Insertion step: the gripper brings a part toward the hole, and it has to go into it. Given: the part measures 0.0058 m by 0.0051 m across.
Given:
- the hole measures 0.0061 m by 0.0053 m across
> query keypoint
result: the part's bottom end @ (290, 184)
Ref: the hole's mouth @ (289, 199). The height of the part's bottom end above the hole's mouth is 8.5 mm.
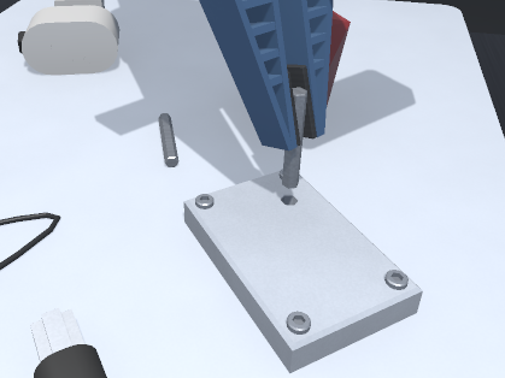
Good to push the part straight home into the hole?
Not yet. Twist the part 12 degrees clockwise, as seen from its top. Shift the part 2 mm to the far side. Then slide it straight in.
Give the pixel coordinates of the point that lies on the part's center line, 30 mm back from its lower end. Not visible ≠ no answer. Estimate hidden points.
(296, 108)
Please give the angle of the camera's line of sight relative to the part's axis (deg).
53 degrees
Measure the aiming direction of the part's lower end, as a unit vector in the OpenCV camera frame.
[0.00, 0.85, 0.52]
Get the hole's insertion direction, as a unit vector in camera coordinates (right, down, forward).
[0.00, 0.85, 0.52]
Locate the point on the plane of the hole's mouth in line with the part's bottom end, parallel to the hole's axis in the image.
(288, 203)
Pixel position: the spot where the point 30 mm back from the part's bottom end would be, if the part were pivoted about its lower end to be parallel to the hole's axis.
(296, 108)
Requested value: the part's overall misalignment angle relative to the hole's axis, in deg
0 degrees
